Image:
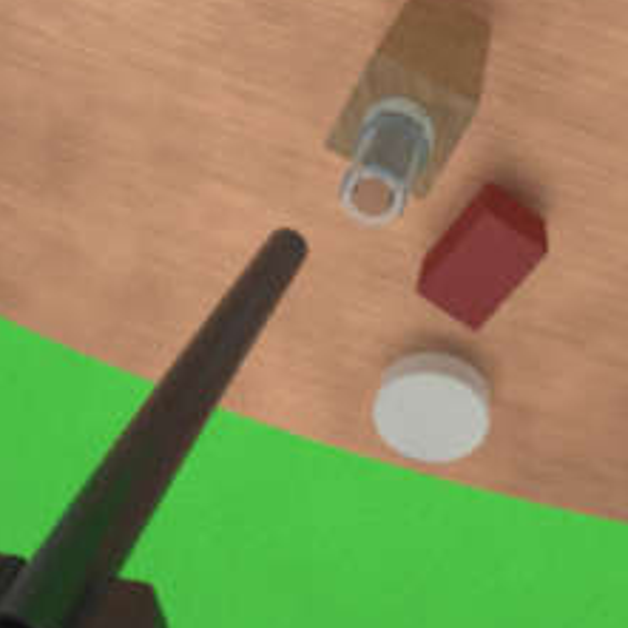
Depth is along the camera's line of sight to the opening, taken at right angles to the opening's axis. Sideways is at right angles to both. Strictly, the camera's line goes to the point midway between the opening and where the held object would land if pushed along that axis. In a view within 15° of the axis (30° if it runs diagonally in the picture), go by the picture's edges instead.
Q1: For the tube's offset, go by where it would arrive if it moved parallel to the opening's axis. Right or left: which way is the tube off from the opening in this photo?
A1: It's off to the left.

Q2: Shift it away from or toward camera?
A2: Toward

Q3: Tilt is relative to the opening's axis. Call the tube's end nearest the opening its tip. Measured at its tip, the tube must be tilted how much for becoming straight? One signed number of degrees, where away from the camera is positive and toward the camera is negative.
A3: -6.0°

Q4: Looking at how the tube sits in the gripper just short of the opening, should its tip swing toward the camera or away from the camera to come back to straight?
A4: Its tip should swing 6.0° toward the camera.

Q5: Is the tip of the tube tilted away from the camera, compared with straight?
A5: Yes
